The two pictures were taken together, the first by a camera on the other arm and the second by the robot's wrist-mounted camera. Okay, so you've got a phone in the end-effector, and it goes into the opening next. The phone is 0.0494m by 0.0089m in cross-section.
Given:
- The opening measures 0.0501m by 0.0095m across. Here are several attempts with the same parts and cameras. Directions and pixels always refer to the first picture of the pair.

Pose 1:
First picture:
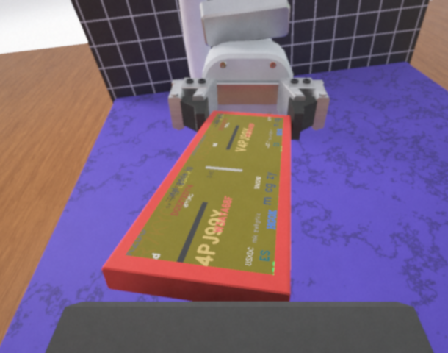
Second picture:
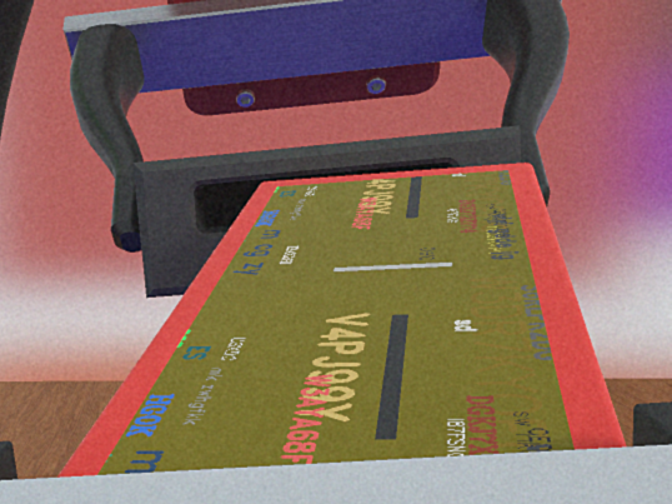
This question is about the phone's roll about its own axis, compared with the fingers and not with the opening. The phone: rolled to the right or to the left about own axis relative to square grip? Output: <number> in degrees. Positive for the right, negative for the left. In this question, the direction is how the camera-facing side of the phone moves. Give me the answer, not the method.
0.9
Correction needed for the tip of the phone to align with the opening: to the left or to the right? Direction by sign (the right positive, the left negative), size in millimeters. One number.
12.4
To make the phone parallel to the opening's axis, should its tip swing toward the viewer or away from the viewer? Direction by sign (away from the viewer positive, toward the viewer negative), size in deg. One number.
10.9
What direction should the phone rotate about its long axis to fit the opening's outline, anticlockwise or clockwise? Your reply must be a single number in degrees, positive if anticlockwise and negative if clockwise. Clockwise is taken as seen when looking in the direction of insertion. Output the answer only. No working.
0.0
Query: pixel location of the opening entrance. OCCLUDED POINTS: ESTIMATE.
[241, 316]
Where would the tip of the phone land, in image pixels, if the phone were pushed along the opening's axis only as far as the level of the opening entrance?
[189, 317]
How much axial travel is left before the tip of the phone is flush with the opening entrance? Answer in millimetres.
6.3 mm

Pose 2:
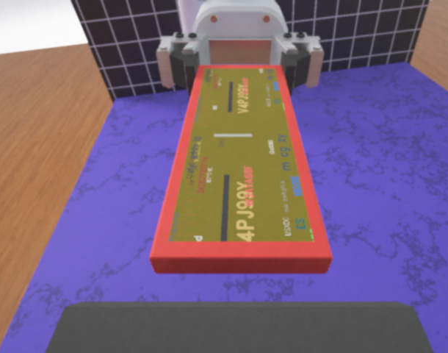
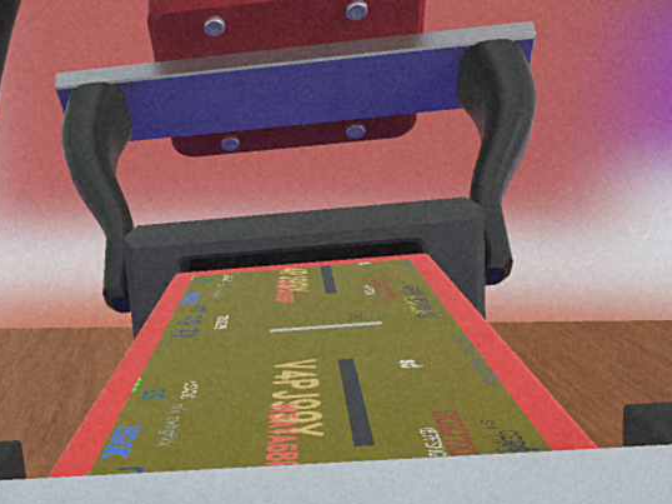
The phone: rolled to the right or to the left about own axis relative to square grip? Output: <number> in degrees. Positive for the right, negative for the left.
0.0
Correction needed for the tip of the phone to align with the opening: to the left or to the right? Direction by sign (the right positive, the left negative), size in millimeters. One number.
0.0
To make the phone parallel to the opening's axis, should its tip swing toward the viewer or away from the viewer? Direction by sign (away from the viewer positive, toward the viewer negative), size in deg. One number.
0.0
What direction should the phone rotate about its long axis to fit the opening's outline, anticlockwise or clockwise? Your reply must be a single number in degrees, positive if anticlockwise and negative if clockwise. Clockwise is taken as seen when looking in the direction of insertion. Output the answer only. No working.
0.0
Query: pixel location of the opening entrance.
[241, 316]
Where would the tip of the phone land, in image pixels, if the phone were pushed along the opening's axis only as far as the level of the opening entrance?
[241, 316]
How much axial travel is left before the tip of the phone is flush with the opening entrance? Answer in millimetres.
13.3 mm

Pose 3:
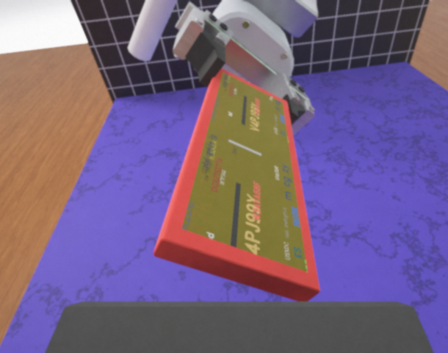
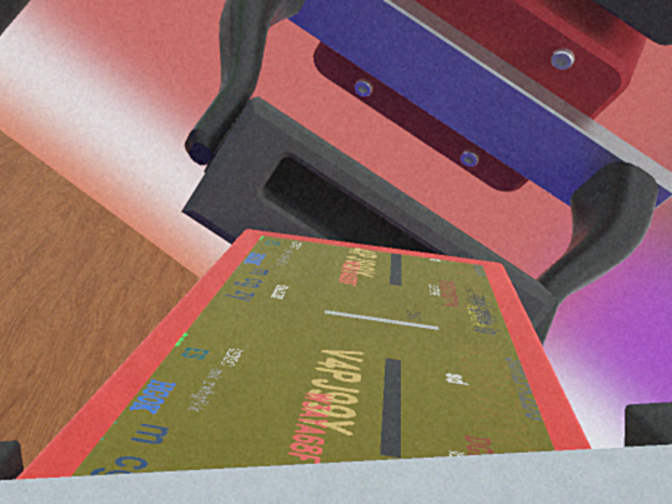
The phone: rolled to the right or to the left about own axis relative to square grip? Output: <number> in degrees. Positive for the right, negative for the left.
-11.5
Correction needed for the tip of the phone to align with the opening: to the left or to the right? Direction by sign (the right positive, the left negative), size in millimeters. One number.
0.1
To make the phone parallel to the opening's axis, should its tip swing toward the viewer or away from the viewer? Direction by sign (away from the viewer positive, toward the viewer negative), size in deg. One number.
3.4
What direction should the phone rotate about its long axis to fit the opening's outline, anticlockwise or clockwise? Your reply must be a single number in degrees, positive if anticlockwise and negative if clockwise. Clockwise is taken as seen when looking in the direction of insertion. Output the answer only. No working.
-26.2
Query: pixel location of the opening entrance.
[241, 316]
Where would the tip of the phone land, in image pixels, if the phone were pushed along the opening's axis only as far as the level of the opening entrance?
[240, 322]
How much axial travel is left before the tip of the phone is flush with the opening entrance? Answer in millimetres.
12.8 mm
